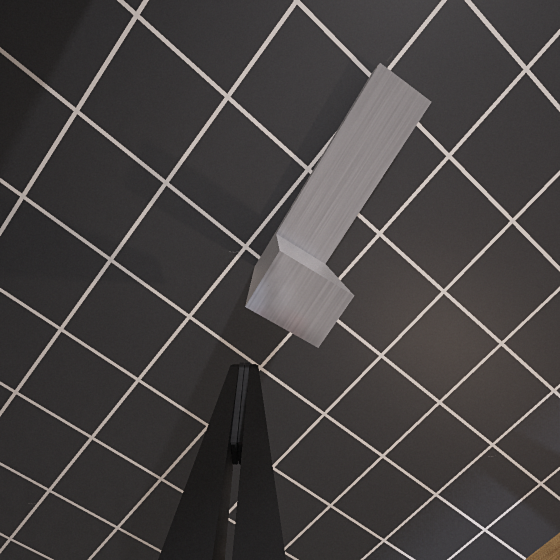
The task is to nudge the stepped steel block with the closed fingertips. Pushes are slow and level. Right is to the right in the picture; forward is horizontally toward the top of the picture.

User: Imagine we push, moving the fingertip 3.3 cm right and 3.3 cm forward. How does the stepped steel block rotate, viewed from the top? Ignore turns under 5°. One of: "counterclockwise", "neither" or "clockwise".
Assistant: counterclockwise

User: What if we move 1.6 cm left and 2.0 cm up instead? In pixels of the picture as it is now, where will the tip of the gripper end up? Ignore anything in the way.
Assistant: (196, 402)

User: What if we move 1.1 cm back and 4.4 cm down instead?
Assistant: (251, 349)
